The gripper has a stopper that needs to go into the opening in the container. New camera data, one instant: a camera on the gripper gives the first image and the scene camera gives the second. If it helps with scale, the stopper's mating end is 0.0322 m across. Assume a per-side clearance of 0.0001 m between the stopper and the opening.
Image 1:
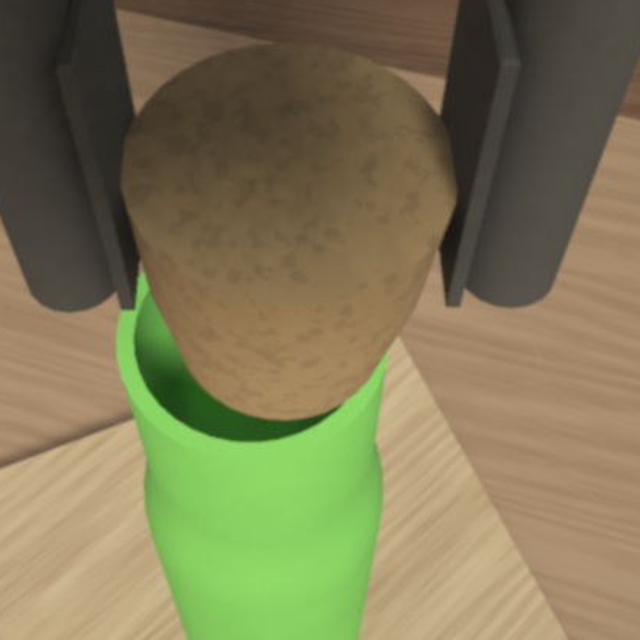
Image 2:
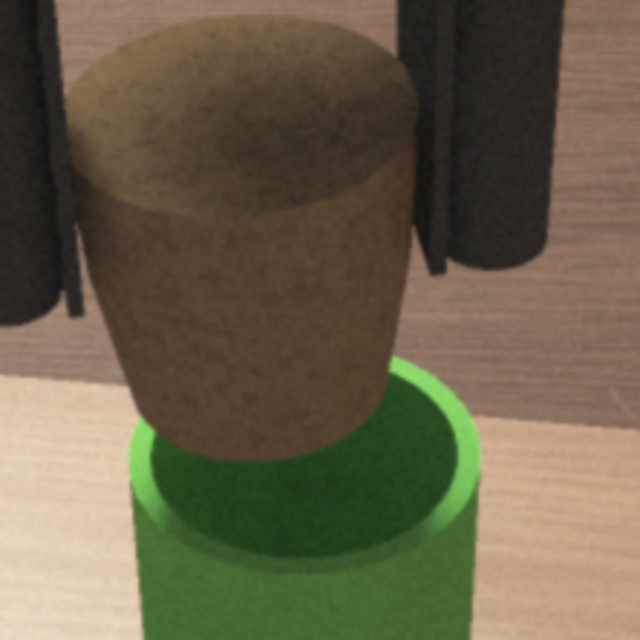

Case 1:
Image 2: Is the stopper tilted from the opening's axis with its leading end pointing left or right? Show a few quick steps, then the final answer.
Leading end at (259, 376)
30 mm back along its center line: (239, 130)
If it were straight, that would be at (251, 130)
The difference has a component of 12.0 px left
At about 10.55 px/mm, that's 12.0 / 10.55 = 1.1 mm
Its back end leans asin(1.1 / 30) = 2° that way, so its leading end points right
=> right

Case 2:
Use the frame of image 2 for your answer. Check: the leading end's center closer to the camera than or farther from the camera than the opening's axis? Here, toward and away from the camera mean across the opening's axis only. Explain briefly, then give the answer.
Image 2: leading end at (259, 376), opening at (303, 451)
Image 1: leading end at (281, 322), opening at (252, 331)
Let g be the gap along the axis, d the offset away from image 2's camera, and s the offset to the right in image 2
s ≈ -4.5 mm
In image 2 it looks 7.9 mm out along the axis: 0.75 g + 0.66 d + 0.01 s = 7.9
In image 1 it looks 0.8 mm out along the axis: 0.5 g - 0.84 d + 0.19 s = 0.8
Solving: g = 8.1 mm, d = 2.8 mm
=> farther

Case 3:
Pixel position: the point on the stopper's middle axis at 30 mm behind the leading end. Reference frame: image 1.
(288, 175)

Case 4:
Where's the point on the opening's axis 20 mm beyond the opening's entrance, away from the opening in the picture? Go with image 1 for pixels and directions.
(246, 246)

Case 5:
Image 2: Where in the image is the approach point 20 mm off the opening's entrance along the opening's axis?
(301, 299)

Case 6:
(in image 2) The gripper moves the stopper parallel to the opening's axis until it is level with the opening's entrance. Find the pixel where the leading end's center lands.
(260, 435)

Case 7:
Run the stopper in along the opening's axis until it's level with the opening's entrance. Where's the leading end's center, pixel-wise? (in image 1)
(282, 353)

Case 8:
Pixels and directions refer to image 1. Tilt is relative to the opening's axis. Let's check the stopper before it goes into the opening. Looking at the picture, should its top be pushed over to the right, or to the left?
Left

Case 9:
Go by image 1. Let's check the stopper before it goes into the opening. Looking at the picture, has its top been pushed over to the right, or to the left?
Right

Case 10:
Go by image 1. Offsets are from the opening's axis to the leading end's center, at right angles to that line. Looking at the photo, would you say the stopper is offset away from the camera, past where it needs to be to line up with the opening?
No

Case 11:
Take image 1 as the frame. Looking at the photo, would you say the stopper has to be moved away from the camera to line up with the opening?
Yes

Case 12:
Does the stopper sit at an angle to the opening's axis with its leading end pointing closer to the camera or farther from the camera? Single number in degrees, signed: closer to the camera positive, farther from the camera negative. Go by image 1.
-1

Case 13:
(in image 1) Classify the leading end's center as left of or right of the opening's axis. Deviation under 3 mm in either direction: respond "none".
right

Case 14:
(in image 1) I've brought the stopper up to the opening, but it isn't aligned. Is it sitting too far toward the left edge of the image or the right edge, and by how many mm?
The right edge, 3.9 mm
